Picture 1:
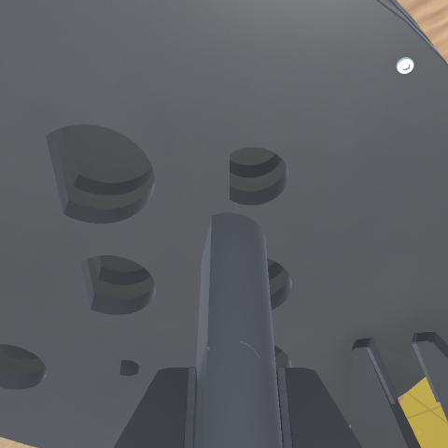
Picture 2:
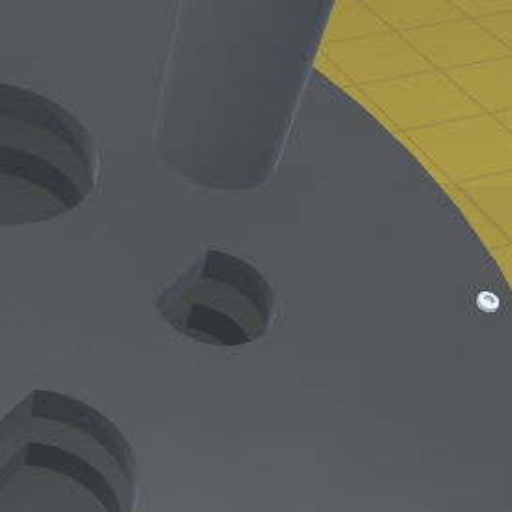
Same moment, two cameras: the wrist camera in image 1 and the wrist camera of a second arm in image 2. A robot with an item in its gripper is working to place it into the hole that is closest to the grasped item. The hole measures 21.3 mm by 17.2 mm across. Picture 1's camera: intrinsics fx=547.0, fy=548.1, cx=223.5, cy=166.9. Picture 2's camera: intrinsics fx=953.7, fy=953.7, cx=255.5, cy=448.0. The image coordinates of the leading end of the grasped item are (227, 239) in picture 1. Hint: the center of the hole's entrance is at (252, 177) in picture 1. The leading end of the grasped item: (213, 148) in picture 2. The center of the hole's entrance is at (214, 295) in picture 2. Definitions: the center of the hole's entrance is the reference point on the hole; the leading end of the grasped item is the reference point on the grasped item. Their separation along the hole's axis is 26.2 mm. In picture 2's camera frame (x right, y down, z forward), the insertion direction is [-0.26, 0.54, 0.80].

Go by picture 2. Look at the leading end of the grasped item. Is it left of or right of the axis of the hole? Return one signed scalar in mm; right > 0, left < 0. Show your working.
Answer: Tip at (213, 148), hole at (214, 295)
Gap along the axis ≈ 26.2 mm
Pushed straight in, it lands at (179, 272)
Its miss has a component of 40.1 px left
Scale that way ≈ 6.03 px/mm
Offset = 40.1 / 6.03 = 6.7 mm
=> -6.7
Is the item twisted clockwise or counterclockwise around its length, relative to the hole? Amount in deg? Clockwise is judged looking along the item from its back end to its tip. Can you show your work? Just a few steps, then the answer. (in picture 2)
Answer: Across its tip, its midline runs from (182, 121) to (245, 175)
Matched to the hole, that would run from (177, 125) to (250, 172)
So it's rolled about 11° clockwise
=> clockwise, 11°
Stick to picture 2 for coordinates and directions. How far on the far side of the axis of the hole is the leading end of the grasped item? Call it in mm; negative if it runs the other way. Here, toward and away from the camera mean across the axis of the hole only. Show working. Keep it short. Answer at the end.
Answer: Picture 2: tip at (213, 148), hole at (214, 295)
Picture 1: tip at (227, 239), hole at (252, 177)
Let g be the gap along the axis, d the offset away from picture 2's camera, and s the offset to the right in picture 2
s ≈ -6.7 mm
In picture 2 it looks 20.1 mm out along the axis: 0.7 g + 0.71 d + 0.02 s = 20.1
In picture 1 it looks 15.2 mm out along the axis: 0.6 g - 0.76 d - 0.24 s = 15.2
Solving: g = 26.1 mm, d = 2.7 mm
=> 2.7
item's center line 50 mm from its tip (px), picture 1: (228, 430)
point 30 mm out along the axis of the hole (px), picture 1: (256, 249)
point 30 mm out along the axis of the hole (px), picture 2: (261, 153)
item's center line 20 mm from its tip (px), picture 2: (248, 24)
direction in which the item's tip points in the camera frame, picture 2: [-0.26, 0.54, 0.80]
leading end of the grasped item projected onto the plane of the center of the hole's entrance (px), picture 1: (227, 177)
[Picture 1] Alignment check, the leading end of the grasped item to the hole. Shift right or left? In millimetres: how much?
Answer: right, 7.2 mm
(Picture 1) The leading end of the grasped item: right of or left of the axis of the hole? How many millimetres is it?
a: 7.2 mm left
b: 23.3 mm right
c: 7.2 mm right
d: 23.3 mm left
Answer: a
